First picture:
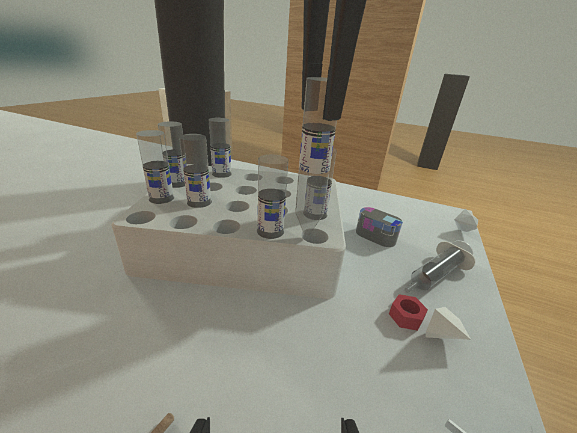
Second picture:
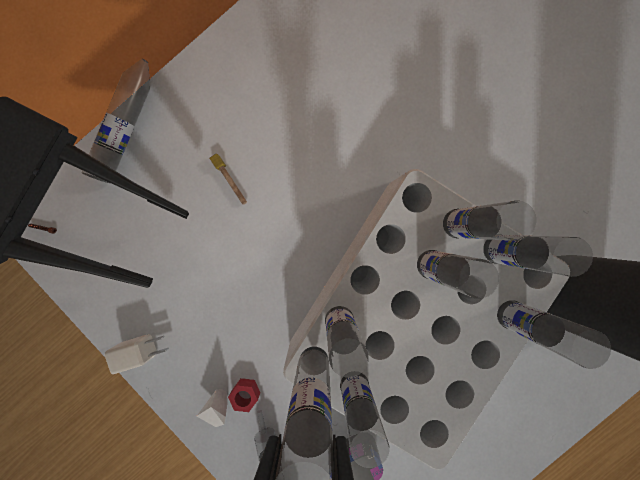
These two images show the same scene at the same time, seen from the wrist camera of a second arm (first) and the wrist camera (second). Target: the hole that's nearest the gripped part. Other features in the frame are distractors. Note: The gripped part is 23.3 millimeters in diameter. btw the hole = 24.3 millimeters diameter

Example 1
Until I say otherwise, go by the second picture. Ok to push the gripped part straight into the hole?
No. Move the gripped part 8.6 mm farther from the camera. Then slide it straight in.
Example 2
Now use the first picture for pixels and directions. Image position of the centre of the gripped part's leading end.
(306, 233)
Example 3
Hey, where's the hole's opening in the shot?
(314, 235)
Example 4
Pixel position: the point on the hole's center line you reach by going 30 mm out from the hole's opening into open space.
(318, 205)
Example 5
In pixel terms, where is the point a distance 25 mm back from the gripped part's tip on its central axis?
(309, 208)
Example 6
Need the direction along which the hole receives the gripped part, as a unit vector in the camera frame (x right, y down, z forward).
[-0.07, 0.86, 0.50]
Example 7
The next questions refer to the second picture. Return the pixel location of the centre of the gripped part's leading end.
(314, 353)
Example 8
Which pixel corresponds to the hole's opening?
(314, 360)
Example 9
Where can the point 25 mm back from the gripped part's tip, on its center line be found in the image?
(313, 368)
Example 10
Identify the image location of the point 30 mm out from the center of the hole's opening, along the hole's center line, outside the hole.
(313, 380)
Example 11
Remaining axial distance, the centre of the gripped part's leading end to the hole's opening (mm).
4.5 mm
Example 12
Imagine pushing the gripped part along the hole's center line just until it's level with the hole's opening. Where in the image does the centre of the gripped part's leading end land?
(314, 350)
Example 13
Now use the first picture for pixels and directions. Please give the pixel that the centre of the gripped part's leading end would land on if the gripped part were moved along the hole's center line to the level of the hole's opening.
(306, 237)
